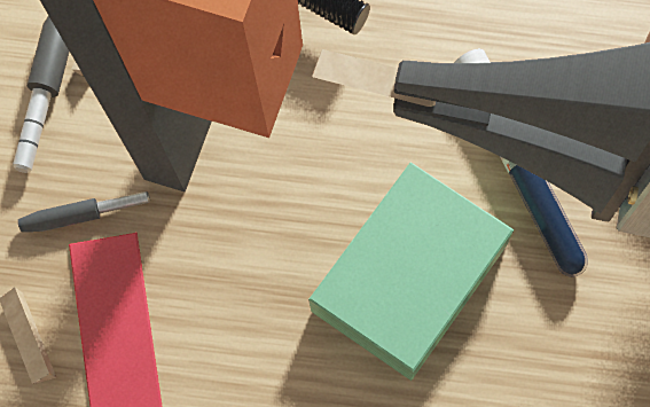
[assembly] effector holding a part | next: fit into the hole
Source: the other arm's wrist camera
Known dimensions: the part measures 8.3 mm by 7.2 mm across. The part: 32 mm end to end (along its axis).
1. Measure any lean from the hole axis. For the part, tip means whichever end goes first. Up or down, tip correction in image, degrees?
Up 2.0°
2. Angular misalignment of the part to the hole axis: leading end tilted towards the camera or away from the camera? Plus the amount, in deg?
Away, 4.5°
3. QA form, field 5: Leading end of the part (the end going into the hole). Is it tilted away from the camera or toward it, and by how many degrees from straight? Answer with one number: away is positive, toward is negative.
4.5°
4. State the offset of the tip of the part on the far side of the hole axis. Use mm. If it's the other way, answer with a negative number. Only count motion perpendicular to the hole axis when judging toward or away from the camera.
8.9
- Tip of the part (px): (317, 67)
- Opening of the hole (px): (278, 45)
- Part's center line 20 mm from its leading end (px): (390, 85)
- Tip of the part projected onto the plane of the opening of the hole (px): (283, 57)
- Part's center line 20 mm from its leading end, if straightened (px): (390, 88)
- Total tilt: 4.9°
